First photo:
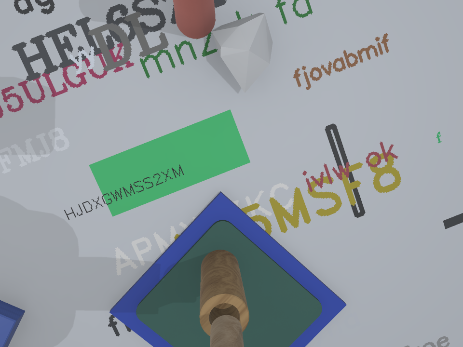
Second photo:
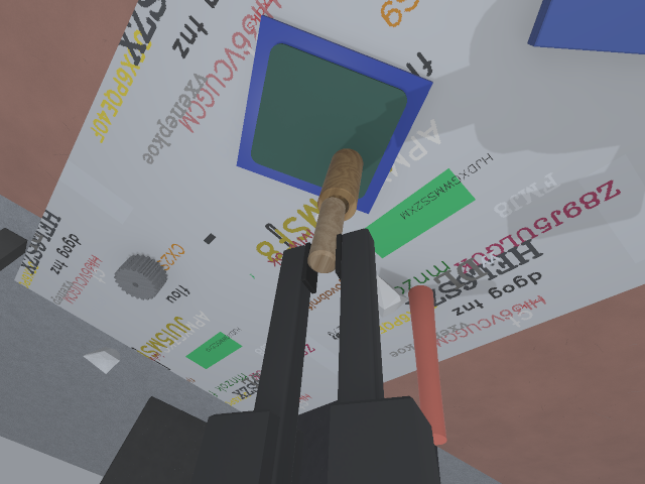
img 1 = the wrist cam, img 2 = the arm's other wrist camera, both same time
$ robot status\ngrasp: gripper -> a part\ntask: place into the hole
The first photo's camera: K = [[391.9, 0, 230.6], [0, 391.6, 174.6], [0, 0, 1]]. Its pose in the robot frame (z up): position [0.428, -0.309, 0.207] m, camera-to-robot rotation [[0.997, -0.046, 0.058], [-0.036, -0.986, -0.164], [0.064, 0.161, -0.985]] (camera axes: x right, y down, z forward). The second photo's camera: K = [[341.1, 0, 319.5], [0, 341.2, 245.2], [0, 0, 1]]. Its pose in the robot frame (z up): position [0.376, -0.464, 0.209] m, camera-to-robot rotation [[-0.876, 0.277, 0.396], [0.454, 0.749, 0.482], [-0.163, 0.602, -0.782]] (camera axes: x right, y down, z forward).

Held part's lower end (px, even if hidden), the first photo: (226, 327)
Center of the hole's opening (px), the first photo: (224, 317)
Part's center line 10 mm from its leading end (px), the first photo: (226, 342)
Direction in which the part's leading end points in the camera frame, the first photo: [-0.04, -0.14, 0.99]
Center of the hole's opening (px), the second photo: (336, 205)
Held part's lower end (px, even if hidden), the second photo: (333, 206)
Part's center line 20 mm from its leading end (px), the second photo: (328, 229)
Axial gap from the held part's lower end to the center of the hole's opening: 0.004 m
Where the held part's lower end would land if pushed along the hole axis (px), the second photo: (334, 202)
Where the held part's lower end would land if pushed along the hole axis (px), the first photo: (225, 322)

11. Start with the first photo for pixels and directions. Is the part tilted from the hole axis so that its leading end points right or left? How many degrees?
Right, 1°

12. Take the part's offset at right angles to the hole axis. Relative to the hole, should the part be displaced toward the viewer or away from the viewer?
Toward the viewer

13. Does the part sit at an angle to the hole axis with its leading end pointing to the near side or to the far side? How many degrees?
Far side, 1°

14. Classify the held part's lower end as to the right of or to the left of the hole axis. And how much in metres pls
0.000 m

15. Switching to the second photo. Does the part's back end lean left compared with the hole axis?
No

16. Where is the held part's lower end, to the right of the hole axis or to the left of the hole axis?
Left
